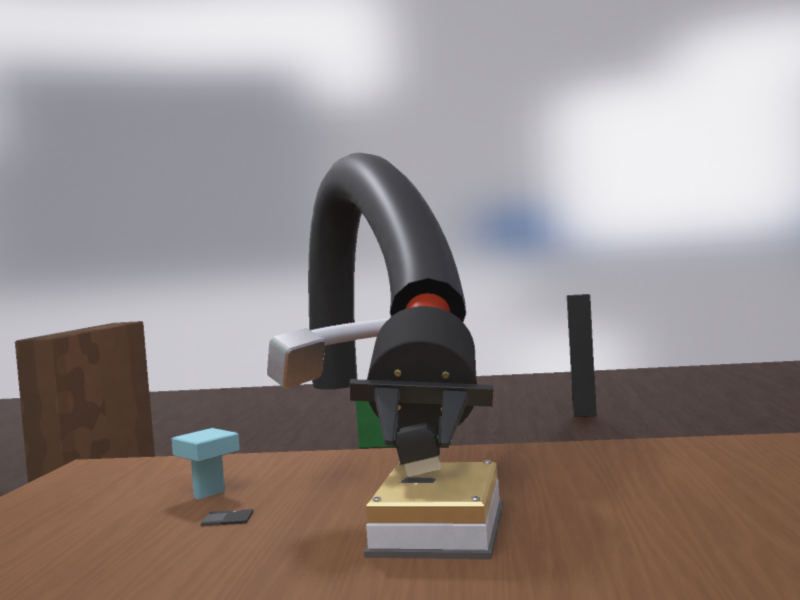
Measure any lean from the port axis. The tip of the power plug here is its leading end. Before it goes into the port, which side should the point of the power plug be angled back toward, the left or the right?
It should be angled back toward the left.
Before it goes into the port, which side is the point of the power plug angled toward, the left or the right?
It's angled toward the right.
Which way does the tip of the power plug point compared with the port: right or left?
Right
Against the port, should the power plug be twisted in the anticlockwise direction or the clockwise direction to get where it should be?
clockwise
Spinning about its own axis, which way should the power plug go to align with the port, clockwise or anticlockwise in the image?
It should go clockwise.
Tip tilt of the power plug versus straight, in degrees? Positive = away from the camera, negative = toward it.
+3°
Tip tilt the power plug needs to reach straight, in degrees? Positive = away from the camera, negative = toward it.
-3°
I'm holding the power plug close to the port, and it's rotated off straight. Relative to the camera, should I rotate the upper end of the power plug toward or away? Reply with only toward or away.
away
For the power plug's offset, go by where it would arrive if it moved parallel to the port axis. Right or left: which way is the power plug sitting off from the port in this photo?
right
